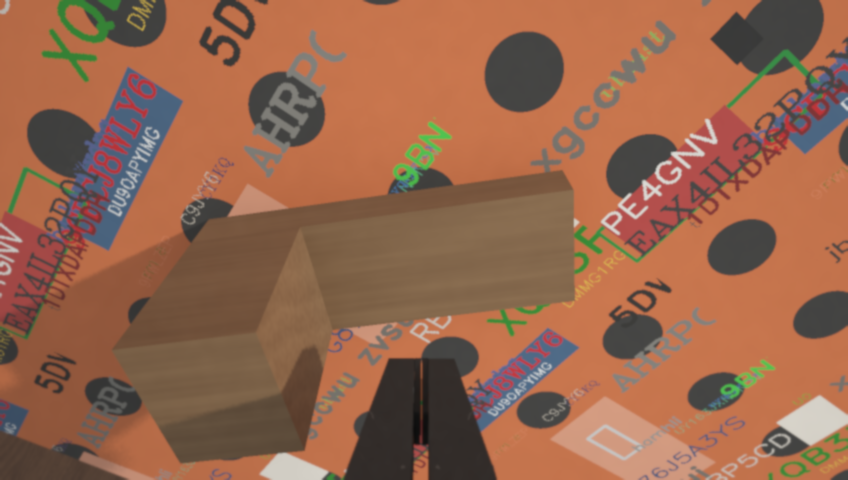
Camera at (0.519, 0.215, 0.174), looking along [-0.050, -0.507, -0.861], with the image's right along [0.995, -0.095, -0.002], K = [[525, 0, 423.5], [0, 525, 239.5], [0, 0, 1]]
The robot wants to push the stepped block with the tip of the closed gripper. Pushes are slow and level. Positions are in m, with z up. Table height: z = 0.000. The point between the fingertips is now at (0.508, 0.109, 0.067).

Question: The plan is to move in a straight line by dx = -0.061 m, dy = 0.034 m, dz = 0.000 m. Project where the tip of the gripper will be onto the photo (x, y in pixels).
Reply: (166, 292)

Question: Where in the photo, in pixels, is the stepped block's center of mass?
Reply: (323, 295)

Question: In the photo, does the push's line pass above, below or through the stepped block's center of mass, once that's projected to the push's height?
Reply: Above it

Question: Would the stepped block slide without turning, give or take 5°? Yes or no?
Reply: No

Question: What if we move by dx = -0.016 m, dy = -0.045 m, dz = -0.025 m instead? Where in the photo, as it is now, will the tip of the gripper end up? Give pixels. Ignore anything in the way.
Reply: (390, 416)

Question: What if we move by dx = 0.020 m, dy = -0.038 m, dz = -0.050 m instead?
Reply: (481, 349)

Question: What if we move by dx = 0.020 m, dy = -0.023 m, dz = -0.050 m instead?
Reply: (480, 319)

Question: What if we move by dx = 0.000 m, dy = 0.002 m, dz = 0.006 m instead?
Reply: (420, 385)

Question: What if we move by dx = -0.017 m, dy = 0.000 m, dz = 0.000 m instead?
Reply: (362, 377)

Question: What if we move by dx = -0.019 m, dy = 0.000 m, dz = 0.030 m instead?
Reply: (340, 474)

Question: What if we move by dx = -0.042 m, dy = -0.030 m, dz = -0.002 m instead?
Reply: (297, 448)
